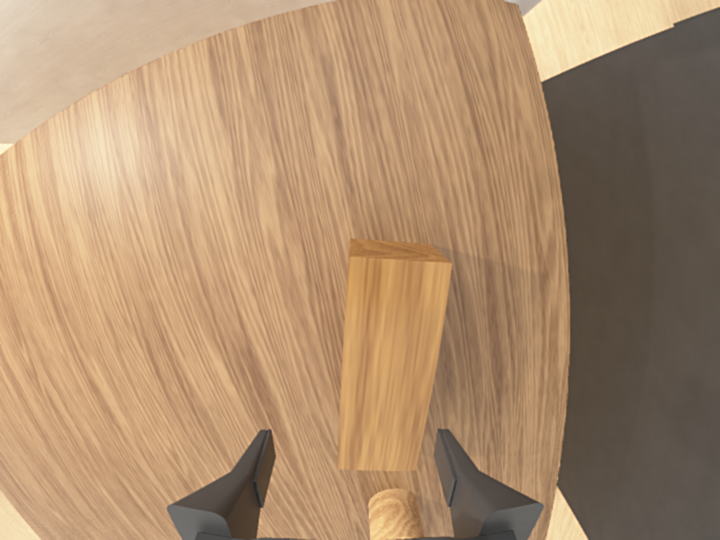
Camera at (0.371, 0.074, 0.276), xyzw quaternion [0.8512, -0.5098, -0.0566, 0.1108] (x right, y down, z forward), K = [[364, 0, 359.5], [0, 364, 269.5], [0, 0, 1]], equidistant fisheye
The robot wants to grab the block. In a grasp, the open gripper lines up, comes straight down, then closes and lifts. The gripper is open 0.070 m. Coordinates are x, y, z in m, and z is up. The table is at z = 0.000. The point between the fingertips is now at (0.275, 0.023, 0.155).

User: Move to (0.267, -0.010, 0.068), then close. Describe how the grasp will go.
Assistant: The fingers miss it, and close on air.

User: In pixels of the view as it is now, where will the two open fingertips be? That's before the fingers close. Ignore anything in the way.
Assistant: (339, 384) and (443, 382)
